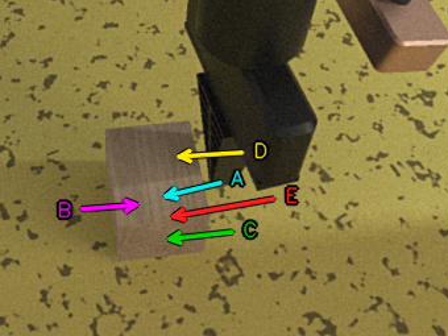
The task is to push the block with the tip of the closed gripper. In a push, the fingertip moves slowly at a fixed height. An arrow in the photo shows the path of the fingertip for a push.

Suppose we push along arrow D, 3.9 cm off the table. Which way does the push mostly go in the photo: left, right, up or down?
left

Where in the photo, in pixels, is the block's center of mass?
[154, 190]

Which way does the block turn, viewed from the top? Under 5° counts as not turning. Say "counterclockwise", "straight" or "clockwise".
counterclockwise
